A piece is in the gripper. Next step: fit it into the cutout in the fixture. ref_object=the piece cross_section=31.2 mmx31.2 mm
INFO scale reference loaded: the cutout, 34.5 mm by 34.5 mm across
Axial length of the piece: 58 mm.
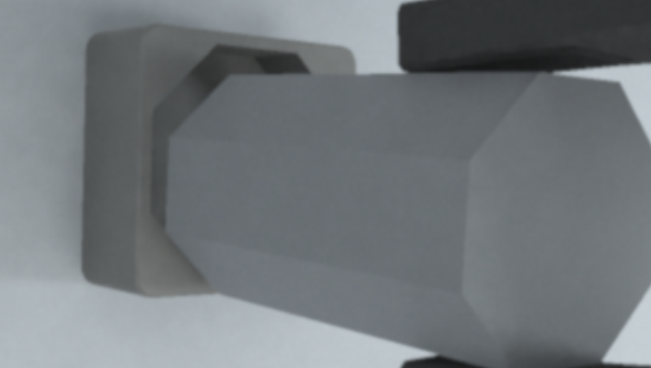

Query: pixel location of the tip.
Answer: x=262, y=186
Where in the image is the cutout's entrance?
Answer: x=255, y=164
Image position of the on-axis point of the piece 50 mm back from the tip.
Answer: x=515, y=218
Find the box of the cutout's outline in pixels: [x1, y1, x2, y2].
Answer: [150, 45, 346, 281]
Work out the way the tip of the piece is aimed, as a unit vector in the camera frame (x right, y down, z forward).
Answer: [-0.65, -0.09, 0.76]
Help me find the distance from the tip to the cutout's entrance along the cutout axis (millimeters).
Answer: 4.3 mm
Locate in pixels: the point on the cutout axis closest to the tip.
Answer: x=271, y=165
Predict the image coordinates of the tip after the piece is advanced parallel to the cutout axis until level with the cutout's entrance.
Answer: x=245, y=185
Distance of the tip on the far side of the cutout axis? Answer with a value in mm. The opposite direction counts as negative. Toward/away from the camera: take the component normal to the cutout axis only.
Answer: -1.4
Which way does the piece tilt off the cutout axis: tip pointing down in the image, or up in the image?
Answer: up
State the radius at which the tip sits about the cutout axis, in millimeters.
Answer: 3.4 mm
